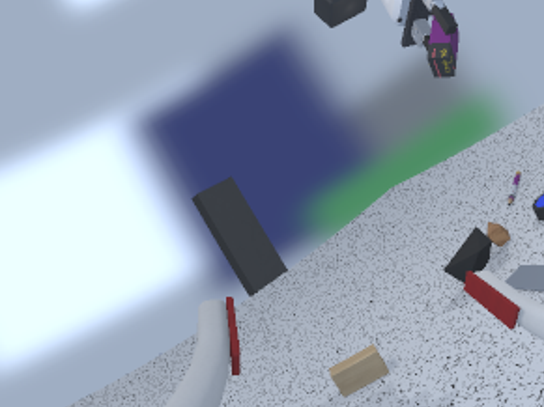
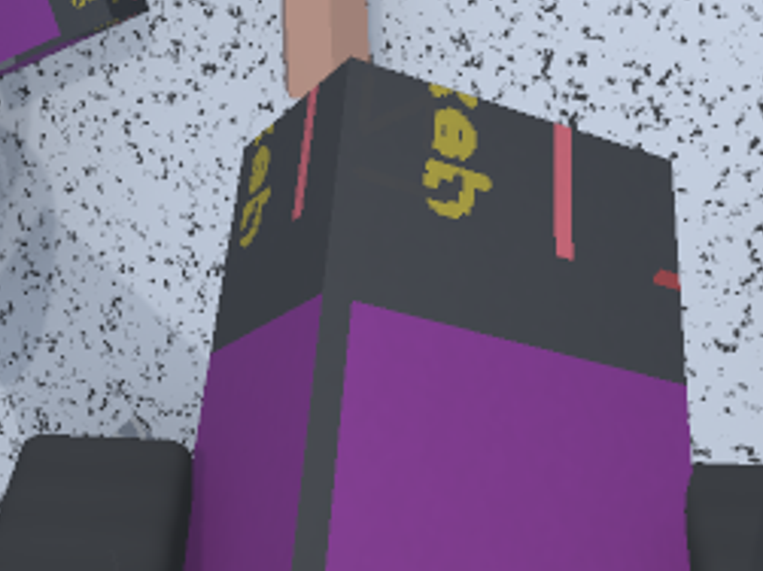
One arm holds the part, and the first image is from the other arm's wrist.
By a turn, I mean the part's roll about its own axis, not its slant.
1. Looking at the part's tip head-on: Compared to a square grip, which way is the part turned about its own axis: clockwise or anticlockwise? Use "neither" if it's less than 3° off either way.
Anticlockwise

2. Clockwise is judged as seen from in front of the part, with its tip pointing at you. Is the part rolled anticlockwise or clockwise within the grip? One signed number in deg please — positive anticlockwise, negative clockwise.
+26

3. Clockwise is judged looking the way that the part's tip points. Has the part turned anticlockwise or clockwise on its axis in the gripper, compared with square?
Clockwise
